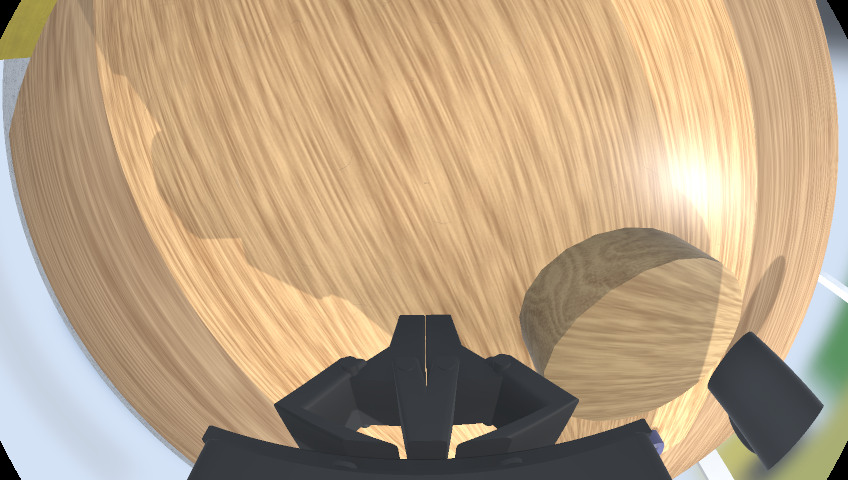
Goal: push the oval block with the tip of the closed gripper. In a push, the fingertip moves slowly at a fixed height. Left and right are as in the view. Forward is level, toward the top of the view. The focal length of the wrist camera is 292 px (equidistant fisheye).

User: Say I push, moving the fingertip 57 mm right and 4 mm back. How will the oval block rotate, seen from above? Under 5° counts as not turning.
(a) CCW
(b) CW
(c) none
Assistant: c

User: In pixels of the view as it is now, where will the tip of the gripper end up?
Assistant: (568, 337)
